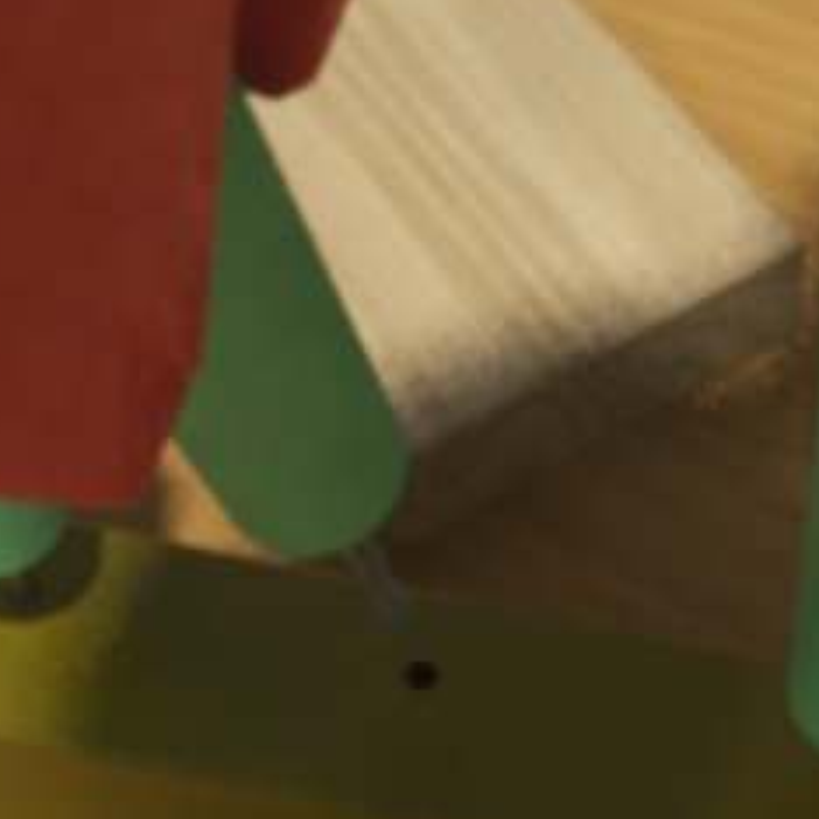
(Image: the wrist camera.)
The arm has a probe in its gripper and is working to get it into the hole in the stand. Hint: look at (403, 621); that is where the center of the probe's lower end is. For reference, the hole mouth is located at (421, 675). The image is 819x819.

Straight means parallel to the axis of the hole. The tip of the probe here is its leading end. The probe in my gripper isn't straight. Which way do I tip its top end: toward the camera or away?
Away from the camera.
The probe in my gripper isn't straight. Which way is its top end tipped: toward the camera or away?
Toward the camera.
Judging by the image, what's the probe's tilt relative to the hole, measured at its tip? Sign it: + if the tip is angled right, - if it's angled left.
7°
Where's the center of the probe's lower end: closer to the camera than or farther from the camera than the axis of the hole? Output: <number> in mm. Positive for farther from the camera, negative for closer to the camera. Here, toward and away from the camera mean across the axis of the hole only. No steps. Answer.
-0.1
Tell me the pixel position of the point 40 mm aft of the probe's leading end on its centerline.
(261, 380)
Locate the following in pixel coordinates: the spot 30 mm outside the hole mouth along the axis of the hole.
(383, 407)
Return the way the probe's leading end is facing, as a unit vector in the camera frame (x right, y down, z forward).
[0.26, 0.25, 0.93]
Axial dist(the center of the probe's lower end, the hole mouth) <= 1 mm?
no
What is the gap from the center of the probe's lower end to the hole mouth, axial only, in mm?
7.4 mm
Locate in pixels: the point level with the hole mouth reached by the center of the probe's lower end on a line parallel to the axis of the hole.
(412, 678)
